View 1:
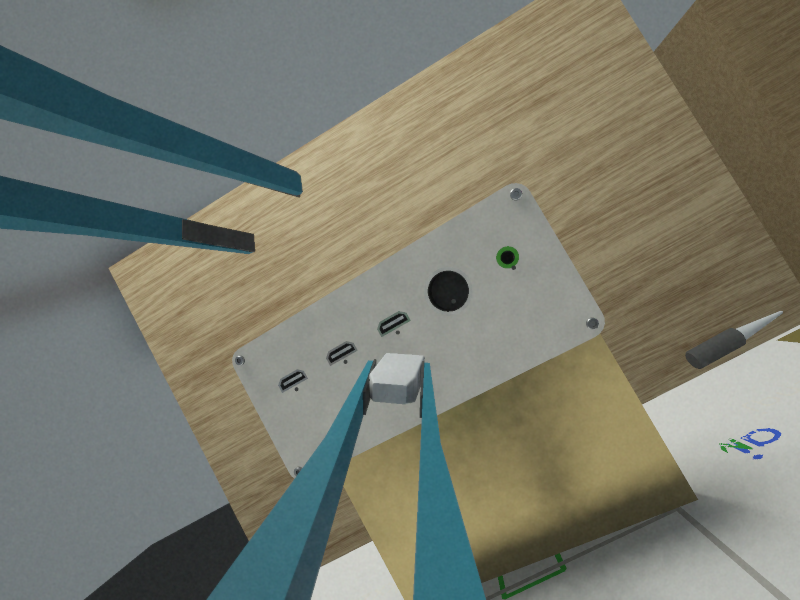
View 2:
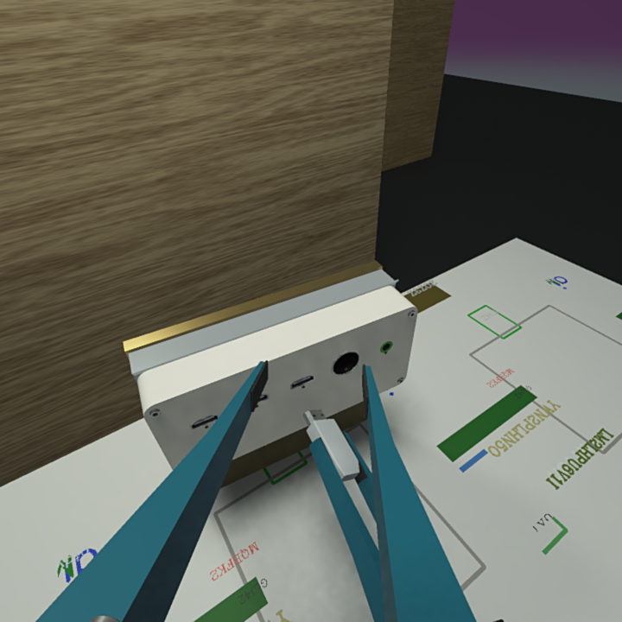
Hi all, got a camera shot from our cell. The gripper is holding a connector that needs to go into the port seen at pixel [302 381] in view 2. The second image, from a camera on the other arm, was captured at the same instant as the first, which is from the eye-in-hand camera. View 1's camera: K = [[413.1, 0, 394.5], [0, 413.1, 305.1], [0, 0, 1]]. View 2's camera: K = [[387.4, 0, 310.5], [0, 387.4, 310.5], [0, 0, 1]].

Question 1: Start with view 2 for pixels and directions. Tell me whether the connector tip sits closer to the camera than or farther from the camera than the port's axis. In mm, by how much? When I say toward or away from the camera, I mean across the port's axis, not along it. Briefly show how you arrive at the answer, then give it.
View 2: tip at [313, 412], port at [302, 381]
View 1: tip at [407, 359], port at [392, 322]
Let g be the gap along the axis, d the offset away from view 2's camera, and s the offset to the right in view 2
s ≈ -4.1 mm
In view 2 it looks 18.9 mm out along the axis: 0.8 g + 0.59 d + 0.01 s = 18.9
In view 1 it looks 17.3 mm across the axis (down is positive): 0.92 d - 0.38 s = 17.3
Solving: g = 11.1 mm, d = 17.1 mm
=> Farther, 17.1 mm
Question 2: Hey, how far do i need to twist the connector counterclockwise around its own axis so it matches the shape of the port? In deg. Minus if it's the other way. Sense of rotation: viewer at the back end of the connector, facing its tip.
32
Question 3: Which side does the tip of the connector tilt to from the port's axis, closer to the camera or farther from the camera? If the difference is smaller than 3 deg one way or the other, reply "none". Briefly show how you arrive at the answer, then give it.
If it were straight, the connector would be seen about 58° from end-on
It's seen about 63° from end-on
Its back end leans 63 - 58 = 5° farther from the camera, so its tip points closer to the camera
=> Closer
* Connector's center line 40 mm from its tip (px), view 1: [391, 390]
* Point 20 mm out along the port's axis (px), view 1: [381, 327]
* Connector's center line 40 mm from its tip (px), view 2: [346, 471]
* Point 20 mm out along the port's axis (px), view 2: [317, 406]
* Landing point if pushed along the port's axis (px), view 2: [305, 398]
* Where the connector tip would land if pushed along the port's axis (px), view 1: [412, 355]
